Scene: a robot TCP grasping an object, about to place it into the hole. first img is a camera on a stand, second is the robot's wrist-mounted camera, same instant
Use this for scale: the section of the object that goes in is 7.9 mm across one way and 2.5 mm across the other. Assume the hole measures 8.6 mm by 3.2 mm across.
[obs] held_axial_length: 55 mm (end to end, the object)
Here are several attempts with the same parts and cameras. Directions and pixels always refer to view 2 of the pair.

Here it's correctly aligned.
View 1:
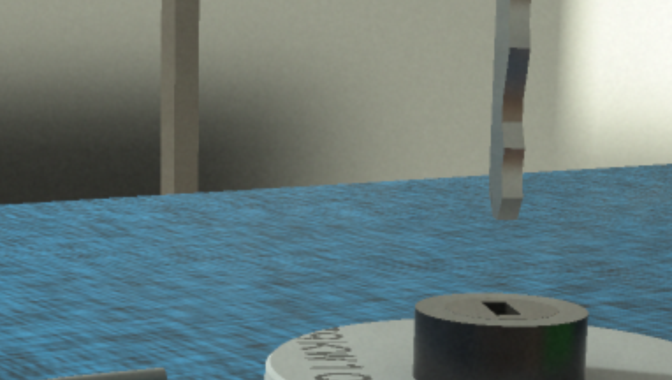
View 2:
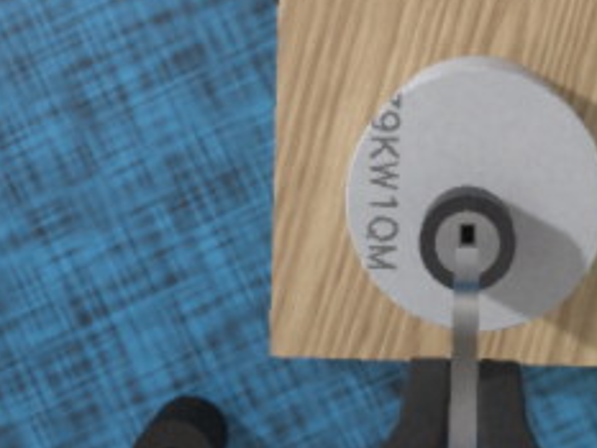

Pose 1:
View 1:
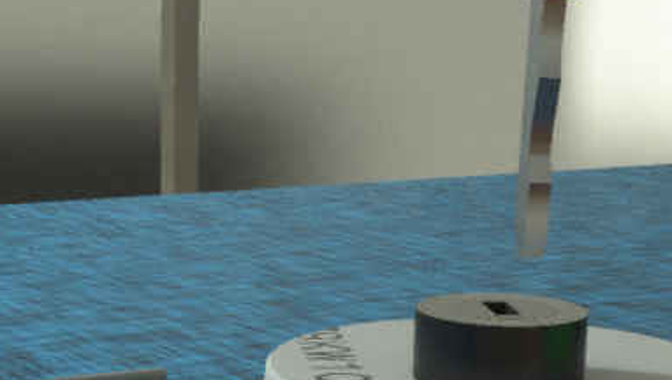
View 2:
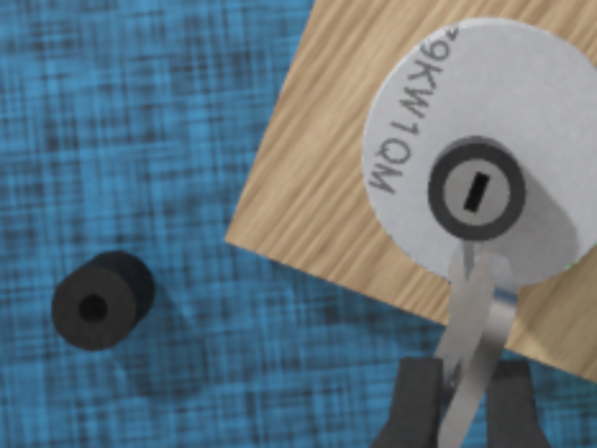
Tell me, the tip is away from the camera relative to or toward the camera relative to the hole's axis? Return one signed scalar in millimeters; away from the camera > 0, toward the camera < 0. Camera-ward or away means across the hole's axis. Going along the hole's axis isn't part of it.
+10.4
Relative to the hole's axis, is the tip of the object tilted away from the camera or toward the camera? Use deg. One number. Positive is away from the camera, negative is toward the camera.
-1
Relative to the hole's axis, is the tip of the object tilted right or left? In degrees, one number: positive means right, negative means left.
-2
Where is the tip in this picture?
[459, 254]
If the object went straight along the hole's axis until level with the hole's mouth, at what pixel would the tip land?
[459, 242]
